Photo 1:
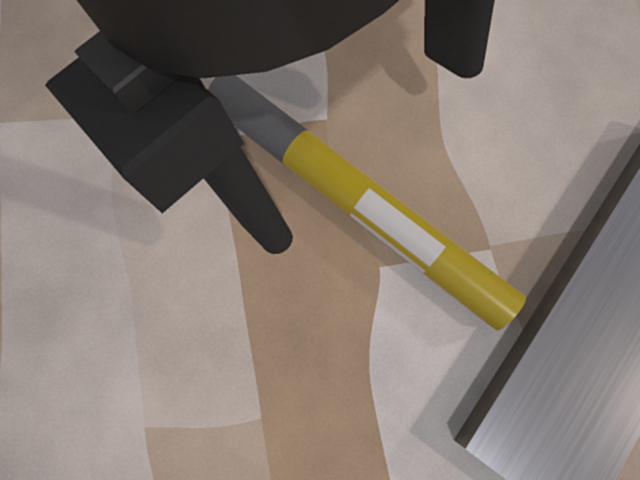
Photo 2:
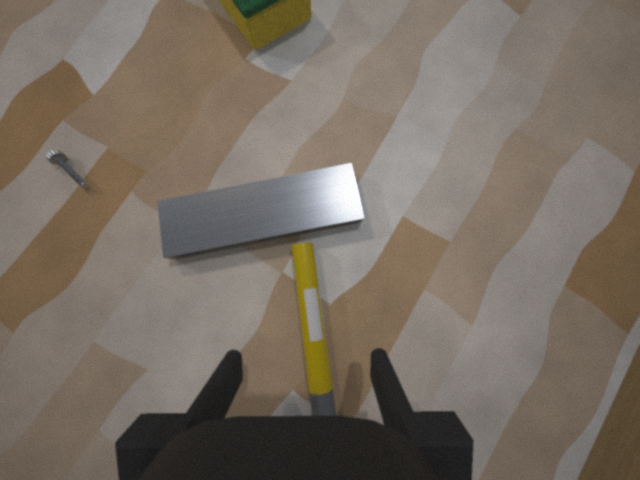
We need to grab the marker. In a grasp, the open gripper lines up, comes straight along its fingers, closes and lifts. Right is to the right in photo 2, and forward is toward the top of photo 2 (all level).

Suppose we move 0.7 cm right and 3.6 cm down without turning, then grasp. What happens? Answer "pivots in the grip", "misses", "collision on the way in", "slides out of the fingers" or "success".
success
